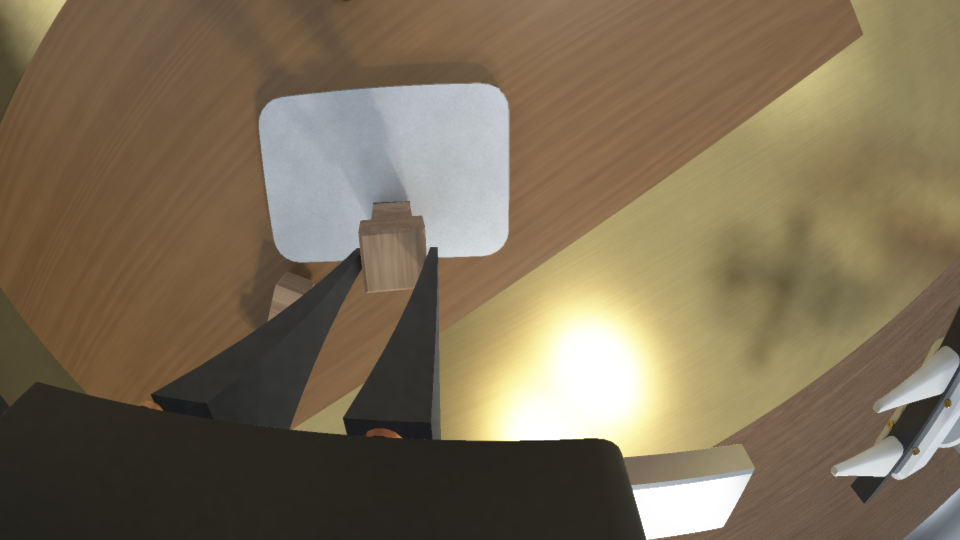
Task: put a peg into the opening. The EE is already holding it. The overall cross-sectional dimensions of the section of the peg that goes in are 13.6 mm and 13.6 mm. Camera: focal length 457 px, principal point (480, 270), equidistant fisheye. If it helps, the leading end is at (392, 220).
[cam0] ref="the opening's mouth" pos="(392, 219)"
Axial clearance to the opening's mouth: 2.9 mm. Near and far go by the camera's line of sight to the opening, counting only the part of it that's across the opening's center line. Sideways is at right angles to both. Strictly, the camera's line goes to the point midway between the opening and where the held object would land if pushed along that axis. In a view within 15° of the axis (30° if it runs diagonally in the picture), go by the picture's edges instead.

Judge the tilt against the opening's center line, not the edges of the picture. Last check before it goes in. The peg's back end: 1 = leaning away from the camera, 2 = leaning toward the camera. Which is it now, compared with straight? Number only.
2
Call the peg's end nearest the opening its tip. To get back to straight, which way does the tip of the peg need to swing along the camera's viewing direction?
Toward the camera
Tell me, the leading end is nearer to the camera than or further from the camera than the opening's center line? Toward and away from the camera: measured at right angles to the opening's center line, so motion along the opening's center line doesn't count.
Nearer
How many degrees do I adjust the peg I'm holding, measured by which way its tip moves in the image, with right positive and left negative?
7°
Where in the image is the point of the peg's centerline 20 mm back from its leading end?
(393, 236)
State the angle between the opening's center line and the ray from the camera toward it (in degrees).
19
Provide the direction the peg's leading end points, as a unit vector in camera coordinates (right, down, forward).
[-0.19, -0.38, 0.91]
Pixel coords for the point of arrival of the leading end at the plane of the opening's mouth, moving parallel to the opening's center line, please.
(393, 217)
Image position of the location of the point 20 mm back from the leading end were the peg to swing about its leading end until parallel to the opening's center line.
(385, 237)
